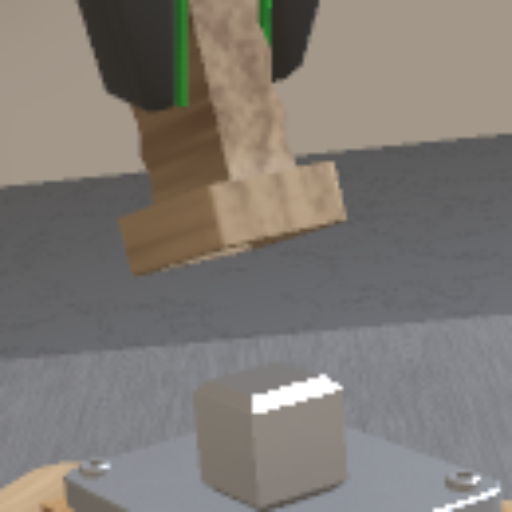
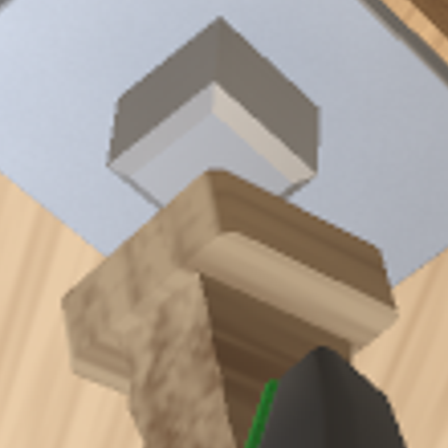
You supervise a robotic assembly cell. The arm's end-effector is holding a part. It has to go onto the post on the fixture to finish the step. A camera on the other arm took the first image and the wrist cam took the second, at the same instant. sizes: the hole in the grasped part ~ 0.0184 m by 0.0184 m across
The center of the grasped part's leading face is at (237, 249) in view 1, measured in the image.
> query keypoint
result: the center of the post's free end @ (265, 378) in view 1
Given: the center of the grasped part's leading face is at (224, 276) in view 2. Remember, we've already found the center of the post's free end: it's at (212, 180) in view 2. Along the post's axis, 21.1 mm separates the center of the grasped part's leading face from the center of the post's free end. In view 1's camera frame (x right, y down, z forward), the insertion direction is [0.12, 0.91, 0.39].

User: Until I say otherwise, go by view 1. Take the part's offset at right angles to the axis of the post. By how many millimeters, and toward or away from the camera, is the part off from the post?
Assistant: 1 mm toward the camera.

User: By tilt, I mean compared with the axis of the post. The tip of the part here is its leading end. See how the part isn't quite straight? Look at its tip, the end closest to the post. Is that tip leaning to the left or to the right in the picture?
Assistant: Right

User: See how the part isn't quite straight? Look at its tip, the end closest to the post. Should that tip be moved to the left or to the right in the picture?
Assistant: Left

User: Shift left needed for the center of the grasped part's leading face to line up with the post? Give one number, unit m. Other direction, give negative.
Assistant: -0.003

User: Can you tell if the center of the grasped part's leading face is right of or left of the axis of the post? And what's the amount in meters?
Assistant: left, 0.003 m

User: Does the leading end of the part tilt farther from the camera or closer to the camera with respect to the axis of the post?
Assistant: closer

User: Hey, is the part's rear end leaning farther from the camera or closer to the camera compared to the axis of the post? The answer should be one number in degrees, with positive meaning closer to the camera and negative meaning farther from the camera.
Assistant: -15

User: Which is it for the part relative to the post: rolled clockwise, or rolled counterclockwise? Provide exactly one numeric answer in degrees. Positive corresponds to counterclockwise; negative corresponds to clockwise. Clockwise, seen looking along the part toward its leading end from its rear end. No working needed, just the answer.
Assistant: 5
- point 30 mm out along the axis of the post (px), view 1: (249, 188)
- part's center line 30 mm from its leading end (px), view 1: (191, 53)
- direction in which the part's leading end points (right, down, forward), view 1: [0.24, 0.96, 0.12]
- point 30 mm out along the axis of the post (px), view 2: (197, 339)
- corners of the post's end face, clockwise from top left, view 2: (130, 177), (212, 112), (293, 183), (211, 245)
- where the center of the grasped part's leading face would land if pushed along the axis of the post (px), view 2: (232, 168)
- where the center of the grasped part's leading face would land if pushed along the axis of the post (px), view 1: (249, 382)

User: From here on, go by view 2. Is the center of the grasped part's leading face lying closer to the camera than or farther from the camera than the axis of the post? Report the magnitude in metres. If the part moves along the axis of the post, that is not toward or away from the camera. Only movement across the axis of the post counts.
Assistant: closer, 0.002 m

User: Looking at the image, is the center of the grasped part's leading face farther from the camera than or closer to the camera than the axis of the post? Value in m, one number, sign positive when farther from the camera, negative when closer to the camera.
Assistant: -0.002
